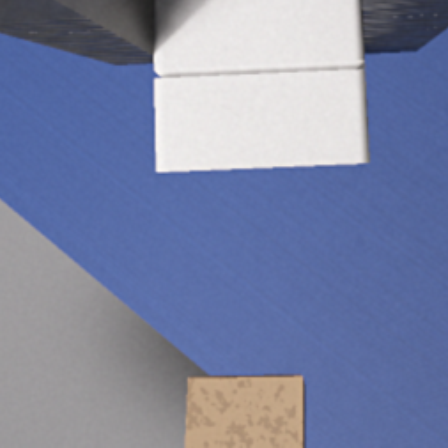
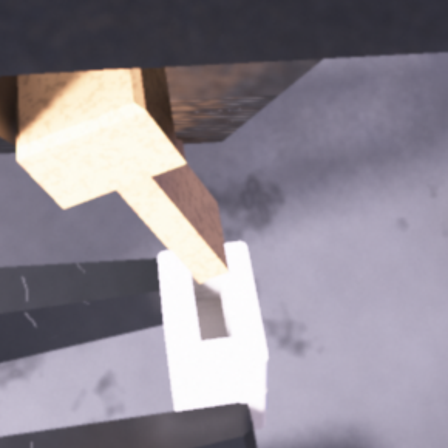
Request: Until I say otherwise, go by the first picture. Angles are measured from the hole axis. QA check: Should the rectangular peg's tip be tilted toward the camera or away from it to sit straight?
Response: The tip should be tilted 22° toward the camera.

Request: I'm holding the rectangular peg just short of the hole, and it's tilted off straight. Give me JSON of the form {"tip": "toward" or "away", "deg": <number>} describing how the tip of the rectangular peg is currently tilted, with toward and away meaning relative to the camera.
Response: {"tip": "away", "deg": 22}

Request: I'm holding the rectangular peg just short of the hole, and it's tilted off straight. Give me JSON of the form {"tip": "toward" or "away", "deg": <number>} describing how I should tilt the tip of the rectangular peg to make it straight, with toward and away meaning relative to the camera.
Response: {"tip": "toward", "deg": 22}

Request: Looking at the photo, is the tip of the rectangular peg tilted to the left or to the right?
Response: To the right.

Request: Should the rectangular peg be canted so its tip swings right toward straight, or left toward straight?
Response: Left

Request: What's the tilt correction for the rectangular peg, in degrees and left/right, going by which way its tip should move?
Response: 3° left

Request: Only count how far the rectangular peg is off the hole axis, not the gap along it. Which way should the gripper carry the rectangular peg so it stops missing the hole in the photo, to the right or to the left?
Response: It should carry it to the right.

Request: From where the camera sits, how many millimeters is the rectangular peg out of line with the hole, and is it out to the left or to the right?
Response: 3.0 mm, to the left

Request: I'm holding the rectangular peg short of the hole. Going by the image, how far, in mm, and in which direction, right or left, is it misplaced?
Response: 3.0 mm, left
